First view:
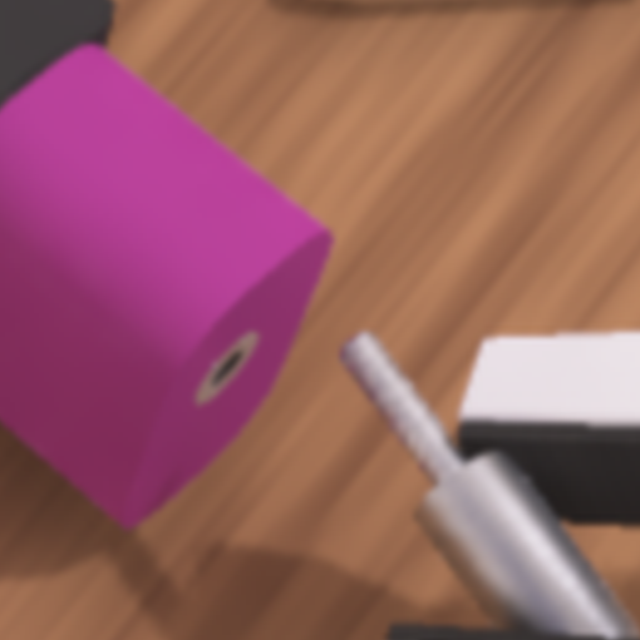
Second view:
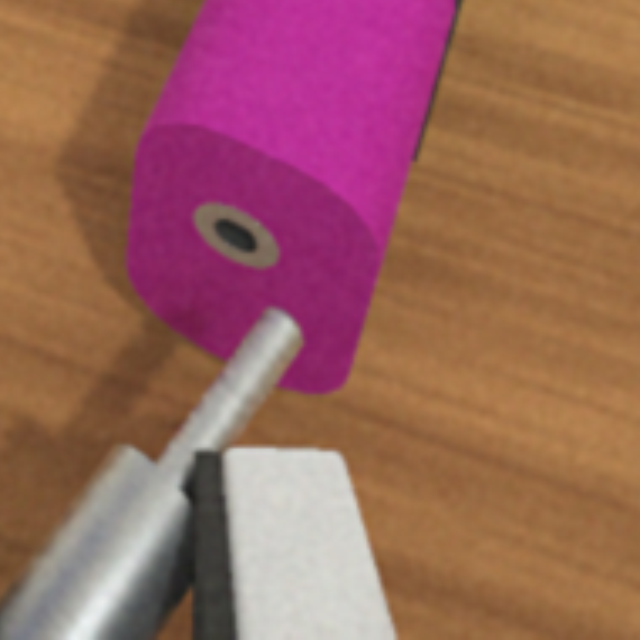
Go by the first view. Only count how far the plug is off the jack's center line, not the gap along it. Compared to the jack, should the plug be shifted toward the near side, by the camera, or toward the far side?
Toward the far side, 0.9 mm.

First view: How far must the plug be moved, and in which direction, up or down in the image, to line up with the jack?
9.5 mm down

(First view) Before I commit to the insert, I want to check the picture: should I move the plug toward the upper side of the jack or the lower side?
Move it toward the lower side in the picture.

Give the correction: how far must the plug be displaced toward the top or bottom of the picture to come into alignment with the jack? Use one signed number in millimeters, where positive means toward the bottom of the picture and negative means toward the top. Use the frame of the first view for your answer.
+9.5 mm

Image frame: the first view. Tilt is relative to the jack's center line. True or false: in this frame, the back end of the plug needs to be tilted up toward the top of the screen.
True

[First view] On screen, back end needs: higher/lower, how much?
Higher, 13°

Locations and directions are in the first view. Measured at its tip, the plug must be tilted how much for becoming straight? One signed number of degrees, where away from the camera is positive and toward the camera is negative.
-8°

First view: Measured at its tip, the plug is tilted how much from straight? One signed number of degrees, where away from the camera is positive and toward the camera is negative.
+8°

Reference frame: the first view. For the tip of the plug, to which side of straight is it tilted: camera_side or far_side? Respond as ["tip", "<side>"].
["tip", "far_side"]
